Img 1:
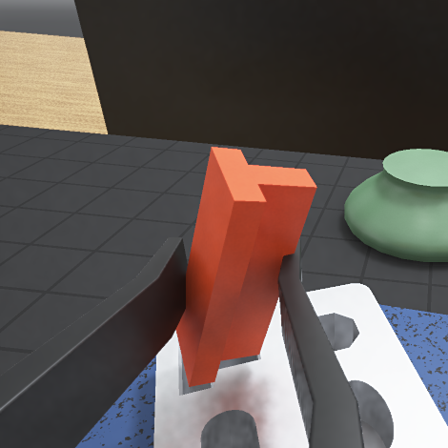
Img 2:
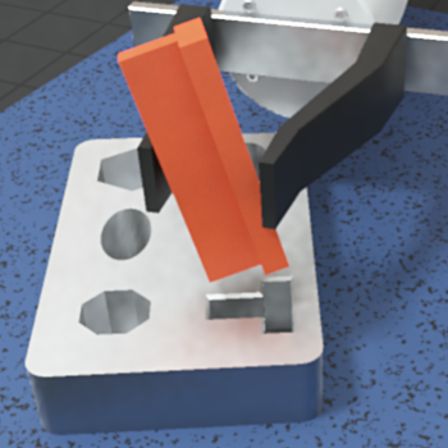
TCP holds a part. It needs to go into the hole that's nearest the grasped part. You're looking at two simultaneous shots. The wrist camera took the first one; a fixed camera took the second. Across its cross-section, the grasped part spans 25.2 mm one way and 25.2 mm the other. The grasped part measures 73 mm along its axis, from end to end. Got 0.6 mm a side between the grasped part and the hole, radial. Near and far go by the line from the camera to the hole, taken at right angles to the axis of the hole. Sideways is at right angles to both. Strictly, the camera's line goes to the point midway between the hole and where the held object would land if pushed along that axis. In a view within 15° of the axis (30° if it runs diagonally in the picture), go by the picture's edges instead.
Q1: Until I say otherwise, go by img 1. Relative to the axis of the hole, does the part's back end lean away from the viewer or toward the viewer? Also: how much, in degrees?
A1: Toward, 10°
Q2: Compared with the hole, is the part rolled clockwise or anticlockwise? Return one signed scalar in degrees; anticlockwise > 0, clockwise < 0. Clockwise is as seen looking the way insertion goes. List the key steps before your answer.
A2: Across its lower end, its midline runs from (181, 355) to (255, 344)
Matched to the hole, that would run from (181, 351) to (256, 348)
So it's rolled about 8° anticlockwise
Final answer: 8
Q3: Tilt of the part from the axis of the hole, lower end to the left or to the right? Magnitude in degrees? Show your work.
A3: Lower end at (220, 349)
50 mm back along its center line: (251, 240)
If it were straight, that would be at (199, 227)
The difference has a component of 47.6 px to the right
At about 3.57 px/mm, that's 47.6 / 3.57 = 13.3 mm
Its back end leans asin(13.3 / 50) = 15° that way, so its lower end points to the left
Final answer: Left, 15°
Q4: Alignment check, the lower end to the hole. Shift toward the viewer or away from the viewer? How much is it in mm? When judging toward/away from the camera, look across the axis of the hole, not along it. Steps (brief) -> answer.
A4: Img 1: lower end at (220, 349), hole at (219, 356)
Img 2: lower end at (245, 263), hole at (250, 305)
Let g be the gap along the axis, d the offset away from img 1's camera, and s the offset to the right in img 1
s ≈ 0.6 mm
In img 1 it looks 2.2 mm out along the axis: 0.73 g + 0.69 d = 2.2
In img 2 it looks 13.4 mm out along the axis: 0.78 g - 0.63 d = 13.4
Solving: g = 10.7 mm, d = -8.1 mm
Final answer: Away, 8.1 mm
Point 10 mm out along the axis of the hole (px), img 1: (216, 336)
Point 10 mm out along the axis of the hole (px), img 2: (248, 280)
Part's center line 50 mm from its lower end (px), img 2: (190, 118)
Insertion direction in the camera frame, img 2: [0.01, 0.77, 0.64]
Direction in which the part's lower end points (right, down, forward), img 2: [0.29, 0.81, 0.51]
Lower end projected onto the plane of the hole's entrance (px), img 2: (247, 289)
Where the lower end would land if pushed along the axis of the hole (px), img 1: (224, 371)
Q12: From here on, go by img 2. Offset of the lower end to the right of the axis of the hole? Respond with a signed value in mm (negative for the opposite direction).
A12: -0.6
